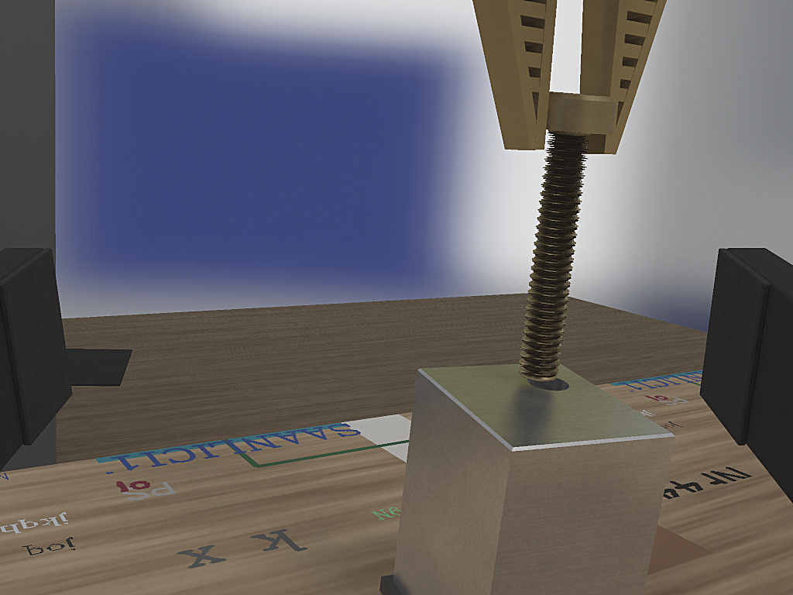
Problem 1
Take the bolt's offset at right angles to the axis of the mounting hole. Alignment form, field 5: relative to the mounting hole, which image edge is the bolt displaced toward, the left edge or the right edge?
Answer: Left edge

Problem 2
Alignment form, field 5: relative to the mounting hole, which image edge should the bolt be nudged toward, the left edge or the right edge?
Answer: Right edge

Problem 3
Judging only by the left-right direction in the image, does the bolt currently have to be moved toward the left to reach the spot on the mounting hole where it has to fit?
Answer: No

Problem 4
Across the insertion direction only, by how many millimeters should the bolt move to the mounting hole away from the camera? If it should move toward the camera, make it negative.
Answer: +2.3 mm

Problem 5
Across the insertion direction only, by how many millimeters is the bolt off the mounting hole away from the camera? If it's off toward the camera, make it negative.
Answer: -2.3 mm
